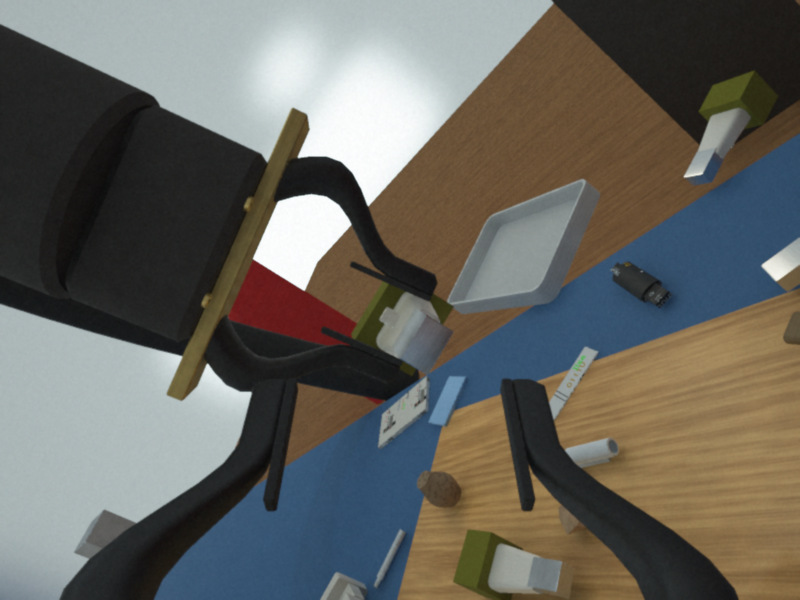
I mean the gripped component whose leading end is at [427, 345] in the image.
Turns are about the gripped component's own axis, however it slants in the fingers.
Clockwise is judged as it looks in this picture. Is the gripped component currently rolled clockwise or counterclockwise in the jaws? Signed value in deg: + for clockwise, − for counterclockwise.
7
